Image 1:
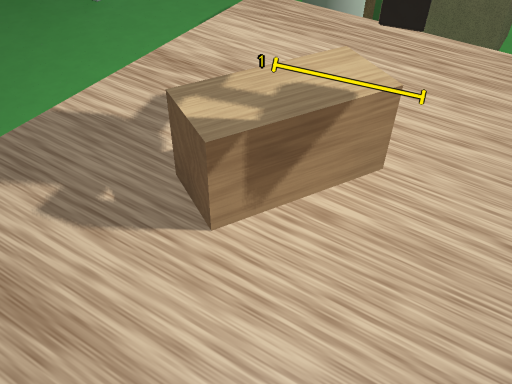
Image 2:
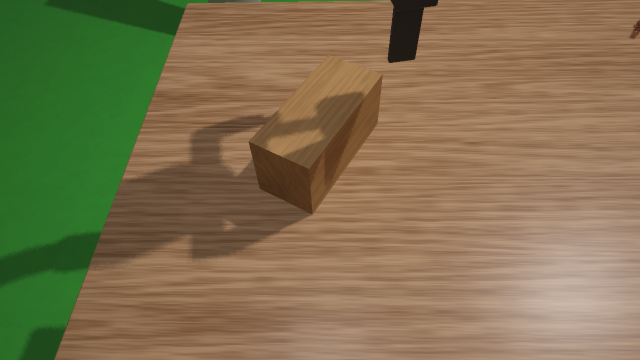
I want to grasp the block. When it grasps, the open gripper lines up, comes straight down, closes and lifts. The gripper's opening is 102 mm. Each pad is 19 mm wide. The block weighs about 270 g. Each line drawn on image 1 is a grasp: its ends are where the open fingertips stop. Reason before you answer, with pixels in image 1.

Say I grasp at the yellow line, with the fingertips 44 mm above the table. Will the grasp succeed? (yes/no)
Open fingertips: (274, 64) and (422, 97)
Way in: clear.
The fingers overlap it by 19 mm from their tips.
They meet a corner or a slope.
That's too steep for friction to hold.
Answer: no
